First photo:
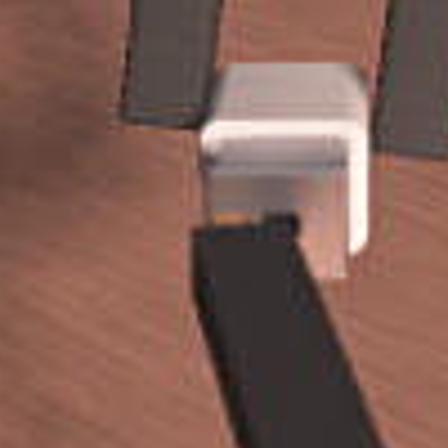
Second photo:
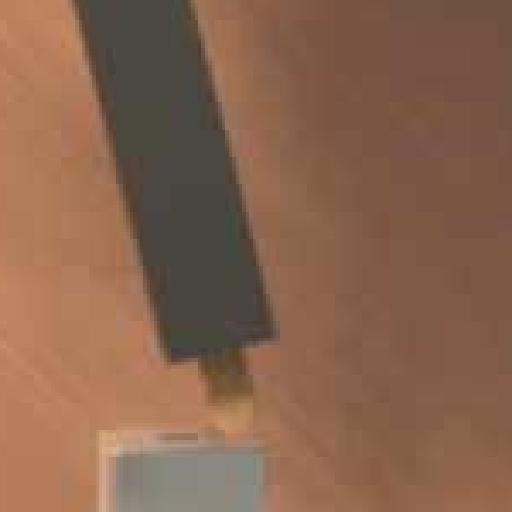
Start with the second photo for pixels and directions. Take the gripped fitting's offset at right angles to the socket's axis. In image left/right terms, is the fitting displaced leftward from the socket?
No
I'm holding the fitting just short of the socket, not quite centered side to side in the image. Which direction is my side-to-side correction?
Leftward.
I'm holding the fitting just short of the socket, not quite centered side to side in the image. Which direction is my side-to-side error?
Rightward.
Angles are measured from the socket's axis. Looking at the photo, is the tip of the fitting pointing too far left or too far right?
It's pointing too far right.
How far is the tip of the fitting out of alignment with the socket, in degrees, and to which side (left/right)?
15 degrees, right
